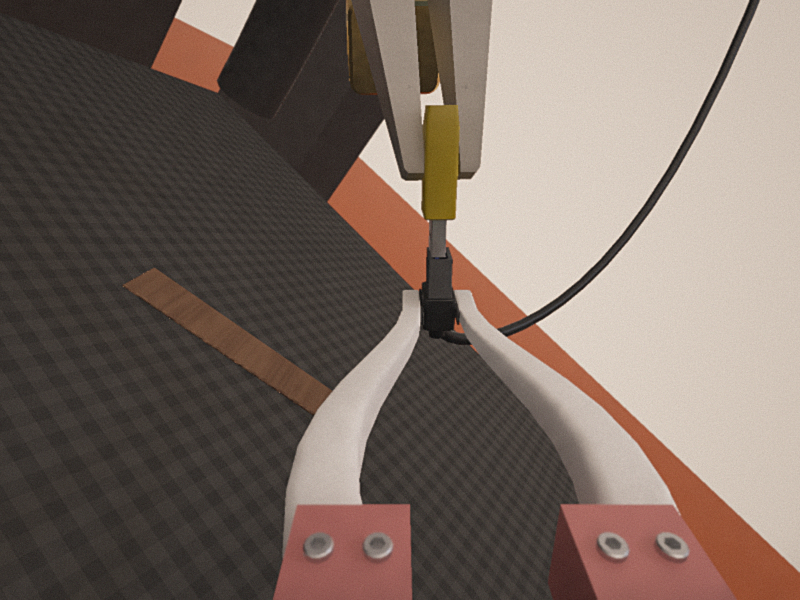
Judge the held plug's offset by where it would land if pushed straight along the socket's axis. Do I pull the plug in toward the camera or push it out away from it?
Push it out away from the camera, 1.9 mm.

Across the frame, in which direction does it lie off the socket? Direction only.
left
